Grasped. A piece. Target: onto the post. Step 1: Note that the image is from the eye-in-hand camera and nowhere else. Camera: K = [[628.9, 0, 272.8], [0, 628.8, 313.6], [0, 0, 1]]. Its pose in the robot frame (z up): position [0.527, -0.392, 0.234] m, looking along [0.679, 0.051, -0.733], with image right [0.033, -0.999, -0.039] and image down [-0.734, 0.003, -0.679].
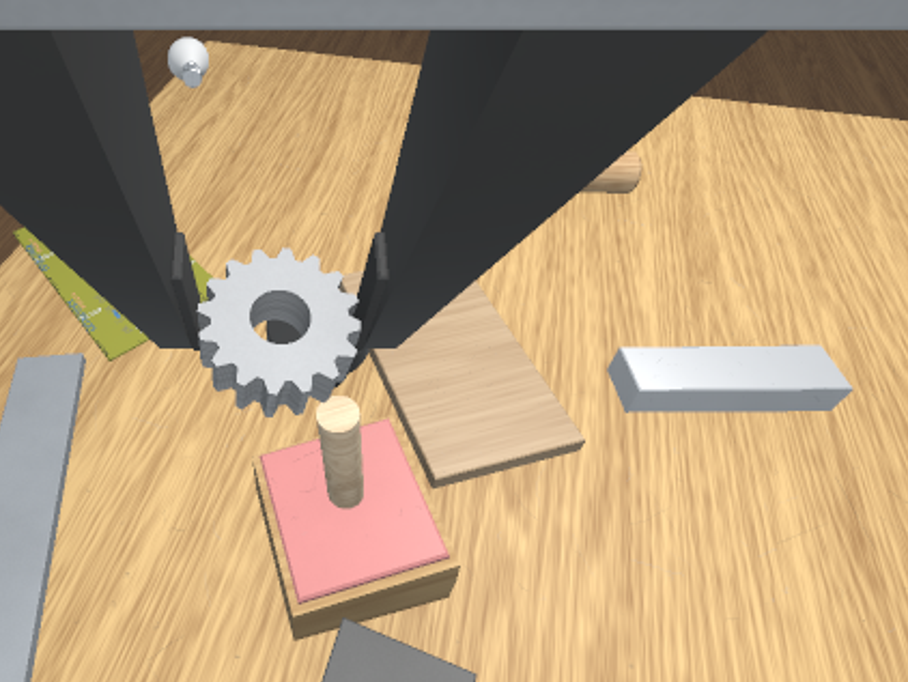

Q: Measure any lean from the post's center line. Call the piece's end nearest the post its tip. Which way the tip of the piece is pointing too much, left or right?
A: It points too much to the left.
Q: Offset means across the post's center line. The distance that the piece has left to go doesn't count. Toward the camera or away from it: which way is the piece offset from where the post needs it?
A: Toward
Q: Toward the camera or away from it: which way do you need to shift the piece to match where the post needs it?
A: Away
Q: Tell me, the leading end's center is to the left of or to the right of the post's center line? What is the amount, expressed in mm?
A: Left, 13.1 mm
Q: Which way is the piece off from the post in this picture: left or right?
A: left
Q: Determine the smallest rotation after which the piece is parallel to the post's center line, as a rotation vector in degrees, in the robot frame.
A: [-12, 13, -1]
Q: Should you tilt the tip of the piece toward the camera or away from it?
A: toward
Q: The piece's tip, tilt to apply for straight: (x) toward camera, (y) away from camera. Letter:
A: x
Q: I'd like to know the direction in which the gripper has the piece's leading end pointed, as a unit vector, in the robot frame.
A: [0.25, 0.11, -0.96]
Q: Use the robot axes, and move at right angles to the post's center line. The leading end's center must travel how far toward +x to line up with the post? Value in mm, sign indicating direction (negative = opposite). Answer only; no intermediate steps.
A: +7.9
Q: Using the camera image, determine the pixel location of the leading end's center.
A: (275, 344)
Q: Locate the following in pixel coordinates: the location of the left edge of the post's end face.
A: (316, 416)
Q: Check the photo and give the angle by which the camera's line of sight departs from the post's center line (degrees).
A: 32°
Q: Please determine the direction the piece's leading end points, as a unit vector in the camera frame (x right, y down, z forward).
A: [-0.07, 0.47, 0.88]
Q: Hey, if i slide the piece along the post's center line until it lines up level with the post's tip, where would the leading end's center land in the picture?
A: (295, 439)
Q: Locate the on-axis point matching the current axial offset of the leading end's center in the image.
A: (328, 315)
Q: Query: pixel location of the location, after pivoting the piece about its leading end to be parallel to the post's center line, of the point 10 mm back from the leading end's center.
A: (269, 316)
